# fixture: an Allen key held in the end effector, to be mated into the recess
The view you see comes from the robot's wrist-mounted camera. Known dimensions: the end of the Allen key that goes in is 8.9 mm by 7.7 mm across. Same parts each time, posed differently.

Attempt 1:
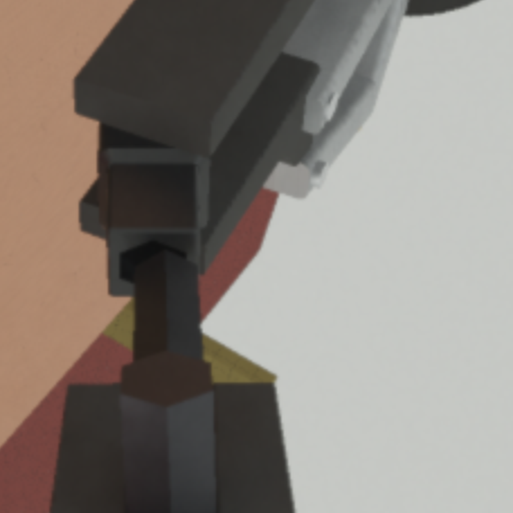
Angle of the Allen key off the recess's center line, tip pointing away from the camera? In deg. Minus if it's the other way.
+21
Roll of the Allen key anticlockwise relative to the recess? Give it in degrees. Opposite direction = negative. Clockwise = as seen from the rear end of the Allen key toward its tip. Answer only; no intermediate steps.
+2
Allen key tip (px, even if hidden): (166, 279)
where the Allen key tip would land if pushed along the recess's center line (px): (166, 263)
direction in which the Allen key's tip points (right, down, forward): [-0.01, -0.42, 0.91]

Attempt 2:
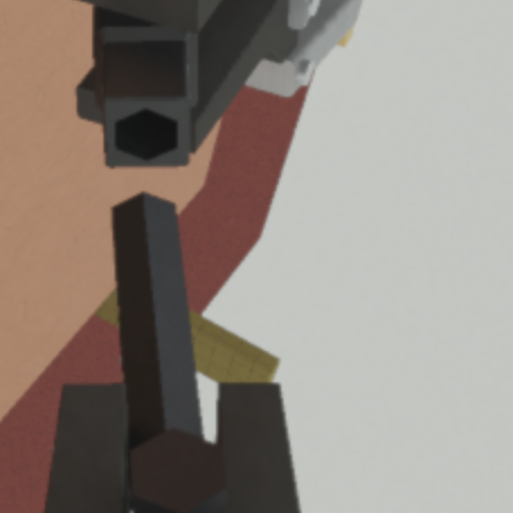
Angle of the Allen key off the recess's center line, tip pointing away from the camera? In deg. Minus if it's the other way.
+4
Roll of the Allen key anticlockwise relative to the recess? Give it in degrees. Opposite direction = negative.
0
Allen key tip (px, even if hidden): (143, 216)
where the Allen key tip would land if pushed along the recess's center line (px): (142, 100)
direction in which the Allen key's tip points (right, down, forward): [-0.07, -0.66, 0.75]
